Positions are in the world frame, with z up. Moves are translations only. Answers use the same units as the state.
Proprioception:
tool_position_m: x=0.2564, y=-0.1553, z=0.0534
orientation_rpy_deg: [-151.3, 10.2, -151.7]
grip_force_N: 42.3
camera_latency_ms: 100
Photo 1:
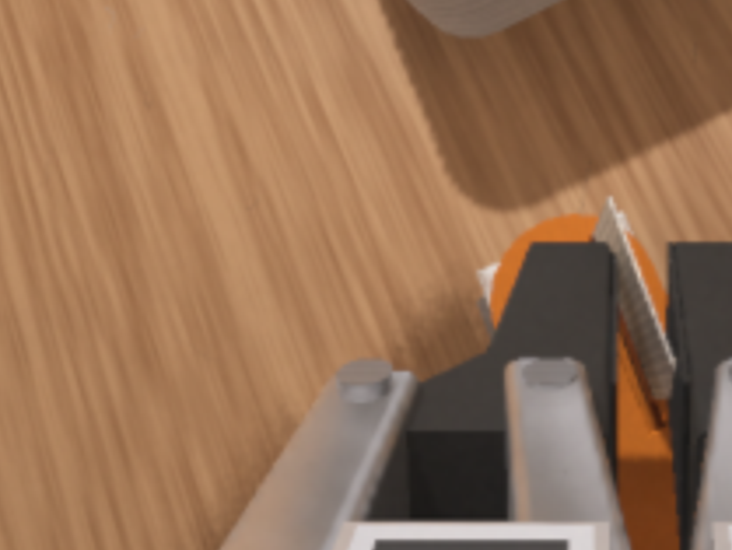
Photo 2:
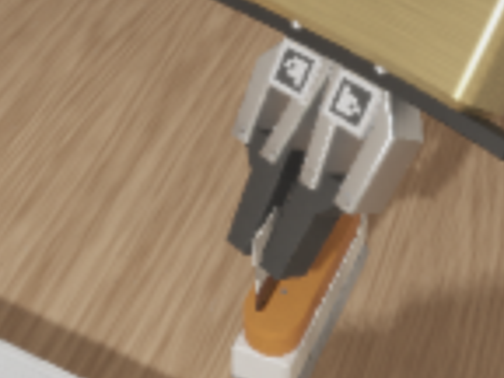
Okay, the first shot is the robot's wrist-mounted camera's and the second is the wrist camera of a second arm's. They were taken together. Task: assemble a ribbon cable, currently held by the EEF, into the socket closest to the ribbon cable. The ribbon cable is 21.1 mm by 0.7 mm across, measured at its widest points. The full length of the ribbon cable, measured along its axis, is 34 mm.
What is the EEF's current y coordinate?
-0.1553 m

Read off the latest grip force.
42.3 N
